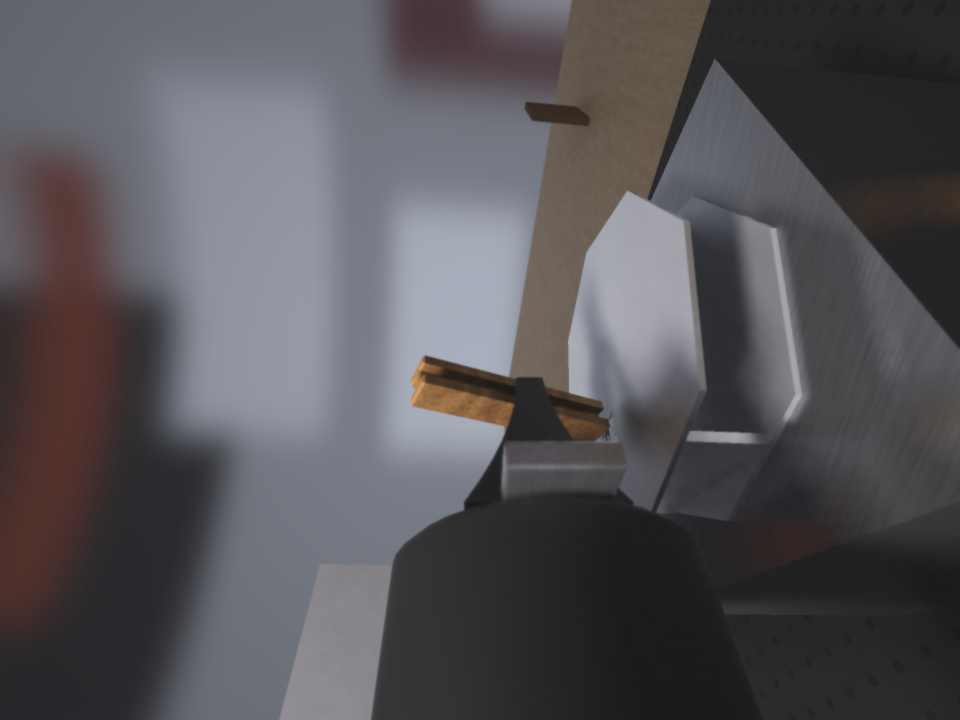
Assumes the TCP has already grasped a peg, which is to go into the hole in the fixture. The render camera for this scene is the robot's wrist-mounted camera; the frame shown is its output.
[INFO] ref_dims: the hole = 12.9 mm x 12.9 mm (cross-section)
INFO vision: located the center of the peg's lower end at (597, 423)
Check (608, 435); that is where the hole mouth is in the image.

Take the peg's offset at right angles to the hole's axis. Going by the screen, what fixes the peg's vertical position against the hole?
Bring it lower
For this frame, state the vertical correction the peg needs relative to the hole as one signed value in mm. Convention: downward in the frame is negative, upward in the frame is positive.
-4.0 mm
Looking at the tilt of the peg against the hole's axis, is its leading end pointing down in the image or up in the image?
down
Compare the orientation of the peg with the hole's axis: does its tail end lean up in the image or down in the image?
up
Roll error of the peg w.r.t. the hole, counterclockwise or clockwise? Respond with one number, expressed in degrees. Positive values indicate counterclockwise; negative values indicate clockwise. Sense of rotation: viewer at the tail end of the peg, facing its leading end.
9
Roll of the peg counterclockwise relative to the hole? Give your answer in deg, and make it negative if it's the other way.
9
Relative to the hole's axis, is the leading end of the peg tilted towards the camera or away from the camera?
away
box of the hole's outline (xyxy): [600, 412, 617, 457]
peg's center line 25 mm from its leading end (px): (539, 409)
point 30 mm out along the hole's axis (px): (527, 432)
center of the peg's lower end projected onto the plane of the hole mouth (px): (610, 424)
